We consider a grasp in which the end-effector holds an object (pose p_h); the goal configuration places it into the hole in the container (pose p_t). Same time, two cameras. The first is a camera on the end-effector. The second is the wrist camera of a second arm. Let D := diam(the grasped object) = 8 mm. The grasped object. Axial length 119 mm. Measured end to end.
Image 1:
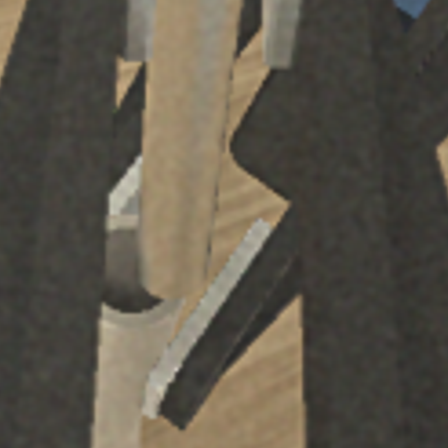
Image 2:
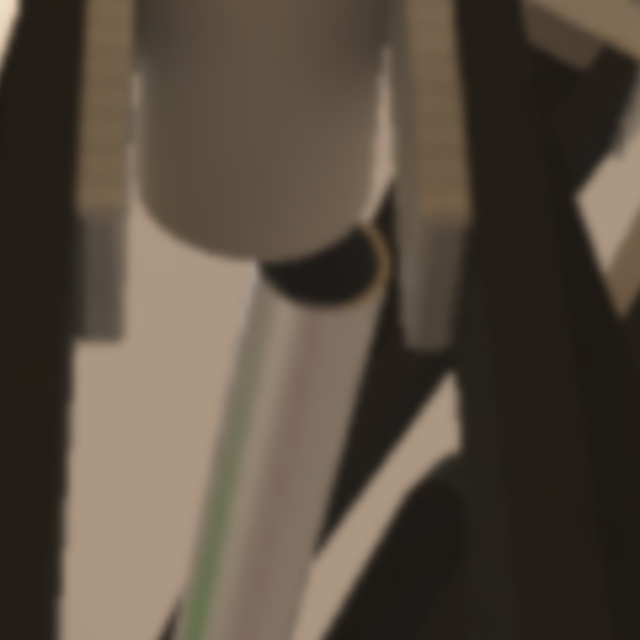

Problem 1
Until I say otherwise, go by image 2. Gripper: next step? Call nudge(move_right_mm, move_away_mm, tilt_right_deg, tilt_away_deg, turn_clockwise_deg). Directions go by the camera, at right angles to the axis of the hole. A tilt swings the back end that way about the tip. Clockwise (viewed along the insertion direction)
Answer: nudge(-4.2, 0.1, 6, -5, 0)
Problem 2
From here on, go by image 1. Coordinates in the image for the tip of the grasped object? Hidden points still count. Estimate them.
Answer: (171, 263)
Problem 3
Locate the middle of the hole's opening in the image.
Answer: (129, 269)
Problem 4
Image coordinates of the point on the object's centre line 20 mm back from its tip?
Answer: (181, 163)
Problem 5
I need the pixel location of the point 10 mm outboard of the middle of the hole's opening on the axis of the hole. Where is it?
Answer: (145, 221)
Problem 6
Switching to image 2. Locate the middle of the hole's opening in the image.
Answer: (253, 179)
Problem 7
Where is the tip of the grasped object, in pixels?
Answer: (321, 256)
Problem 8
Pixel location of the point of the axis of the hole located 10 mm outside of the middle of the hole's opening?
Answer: (247, 302)
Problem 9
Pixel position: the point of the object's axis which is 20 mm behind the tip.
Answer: (274, 457)
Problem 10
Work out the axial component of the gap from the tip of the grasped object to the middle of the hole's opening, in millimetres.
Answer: 6
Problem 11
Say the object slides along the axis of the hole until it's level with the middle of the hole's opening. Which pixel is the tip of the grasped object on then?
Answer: (326, 185)
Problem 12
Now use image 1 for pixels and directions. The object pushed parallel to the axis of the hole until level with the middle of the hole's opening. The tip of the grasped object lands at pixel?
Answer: (162, 290)
